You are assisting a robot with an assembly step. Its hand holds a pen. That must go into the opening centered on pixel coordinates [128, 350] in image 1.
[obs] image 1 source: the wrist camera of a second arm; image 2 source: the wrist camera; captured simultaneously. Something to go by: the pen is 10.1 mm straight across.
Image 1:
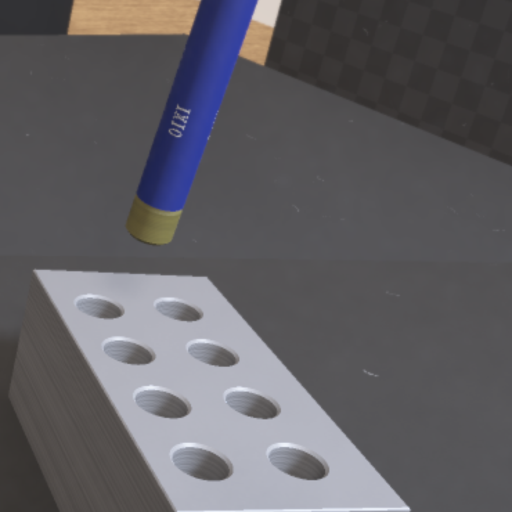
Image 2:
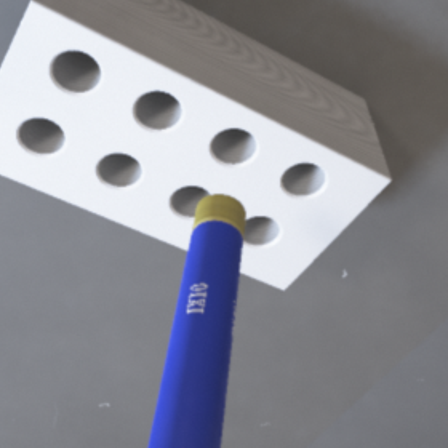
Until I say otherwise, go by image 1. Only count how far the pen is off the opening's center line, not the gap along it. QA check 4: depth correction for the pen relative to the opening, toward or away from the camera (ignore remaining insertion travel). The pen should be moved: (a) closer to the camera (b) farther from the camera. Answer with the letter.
b
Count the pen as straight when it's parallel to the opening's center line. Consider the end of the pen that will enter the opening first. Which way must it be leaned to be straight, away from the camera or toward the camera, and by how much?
Toward the camera, 4.1°
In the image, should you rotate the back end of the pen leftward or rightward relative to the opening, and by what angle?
Leftward, 5.2°
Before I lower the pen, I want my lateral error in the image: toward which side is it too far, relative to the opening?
The left.
